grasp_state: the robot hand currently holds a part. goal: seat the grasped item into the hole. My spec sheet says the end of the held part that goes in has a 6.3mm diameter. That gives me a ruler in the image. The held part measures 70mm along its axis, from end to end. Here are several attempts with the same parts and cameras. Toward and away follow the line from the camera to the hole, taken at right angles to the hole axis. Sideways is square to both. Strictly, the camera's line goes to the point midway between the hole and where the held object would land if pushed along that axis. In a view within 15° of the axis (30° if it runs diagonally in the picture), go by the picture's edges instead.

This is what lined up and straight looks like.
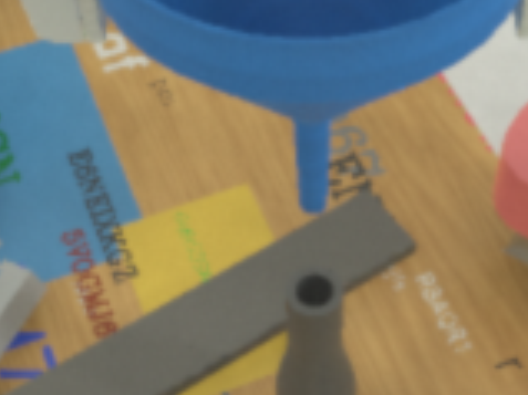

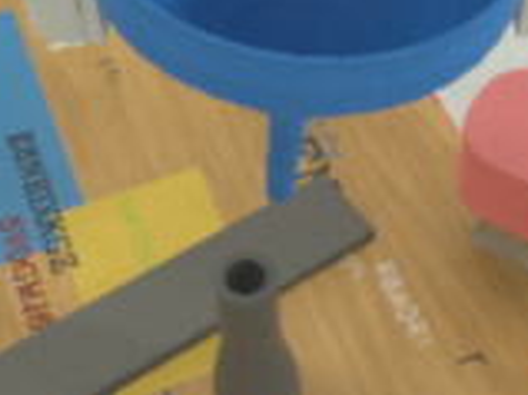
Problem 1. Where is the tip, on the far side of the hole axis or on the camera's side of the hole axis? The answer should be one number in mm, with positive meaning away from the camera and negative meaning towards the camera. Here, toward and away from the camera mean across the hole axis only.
10.4
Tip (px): (278, 191)
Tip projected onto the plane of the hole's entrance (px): (280, 226)
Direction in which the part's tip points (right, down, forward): [-0.08, 0.54, 0.84]
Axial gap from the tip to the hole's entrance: 11.1 mm

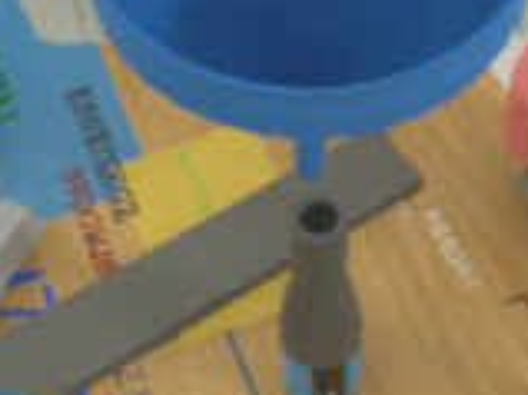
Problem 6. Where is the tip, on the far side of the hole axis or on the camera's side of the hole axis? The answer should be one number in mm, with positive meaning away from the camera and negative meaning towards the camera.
-0.5
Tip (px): (309, 170)
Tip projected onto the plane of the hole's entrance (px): (311, 219)
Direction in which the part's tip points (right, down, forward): [0.00, 0.46, 0.89]
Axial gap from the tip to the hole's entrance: 16.2 mm

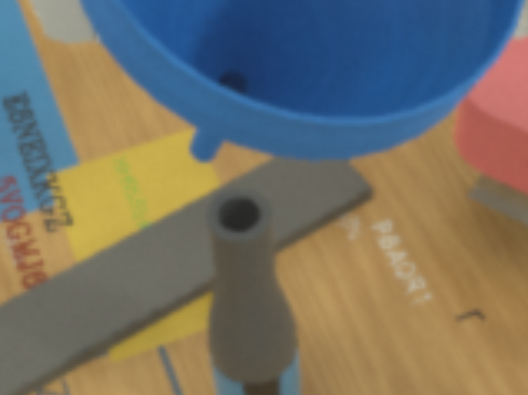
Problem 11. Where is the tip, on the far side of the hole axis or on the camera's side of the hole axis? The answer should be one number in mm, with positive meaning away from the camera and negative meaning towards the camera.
11.7
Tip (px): (203, 149)
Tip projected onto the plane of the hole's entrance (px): (205, 166)
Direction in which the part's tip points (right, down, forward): [-0.28, 0.38, 0.88]
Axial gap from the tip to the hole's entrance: 5.0 mm

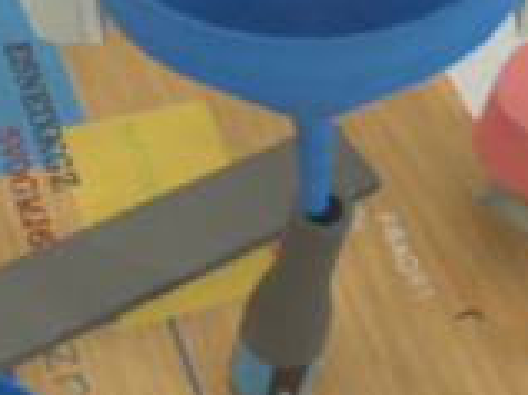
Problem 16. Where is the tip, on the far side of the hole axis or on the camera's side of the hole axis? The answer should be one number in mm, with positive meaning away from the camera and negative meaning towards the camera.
-2.1
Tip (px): (313, 203)
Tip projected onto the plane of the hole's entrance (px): (310, 213)
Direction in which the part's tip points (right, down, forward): [0.01, 0.59, 0.81]
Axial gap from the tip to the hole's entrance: 3.4 mm

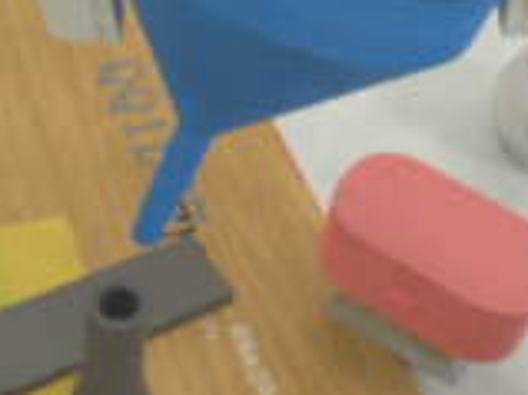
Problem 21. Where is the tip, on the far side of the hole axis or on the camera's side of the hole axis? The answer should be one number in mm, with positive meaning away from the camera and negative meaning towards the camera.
-3.1
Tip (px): (144, 237)
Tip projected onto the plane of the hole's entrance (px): (136, 318)
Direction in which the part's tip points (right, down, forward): [-0.41, 0.71, 0.57]
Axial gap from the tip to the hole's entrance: 23.5 mm

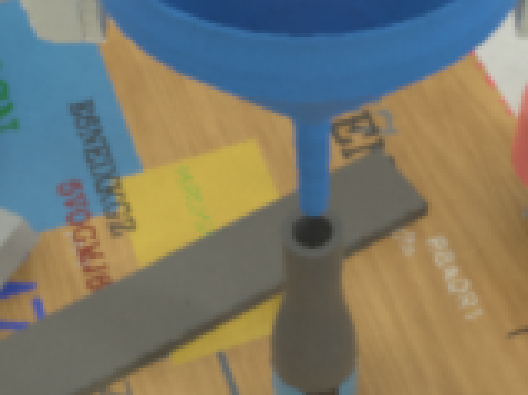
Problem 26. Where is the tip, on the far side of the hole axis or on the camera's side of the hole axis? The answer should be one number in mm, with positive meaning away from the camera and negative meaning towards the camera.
-1.4
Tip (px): (313, 204)
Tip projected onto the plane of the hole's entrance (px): (313, 237)
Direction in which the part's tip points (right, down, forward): [0.01, 0.59, 0.81]
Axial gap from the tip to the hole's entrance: 10.2 mm

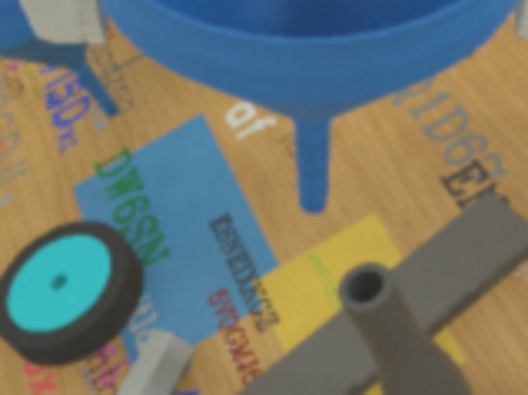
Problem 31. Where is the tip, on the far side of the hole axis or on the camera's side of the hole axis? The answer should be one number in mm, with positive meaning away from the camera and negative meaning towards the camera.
-1.3
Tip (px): (313, 203)
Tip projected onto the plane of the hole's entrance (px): (365, 292)
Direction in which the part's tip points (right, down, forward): [0.01, 0.59, 0.81]
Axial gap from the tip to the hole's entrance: 28.7 mm
